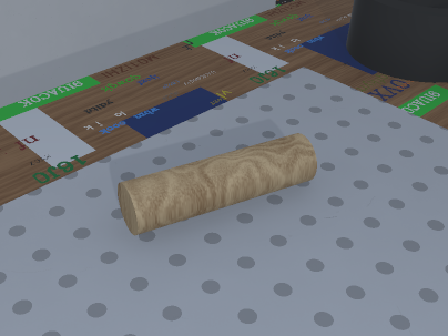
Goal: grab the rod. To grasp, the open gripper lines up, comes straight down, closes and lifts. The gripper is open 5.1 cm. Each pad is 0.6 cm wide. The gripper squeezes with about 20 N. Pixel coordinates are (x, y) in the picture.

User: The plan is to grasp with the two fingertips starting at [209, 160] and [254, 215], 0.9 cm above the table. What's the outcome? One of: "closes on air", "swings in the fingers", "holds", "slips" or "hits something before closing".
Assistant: holds
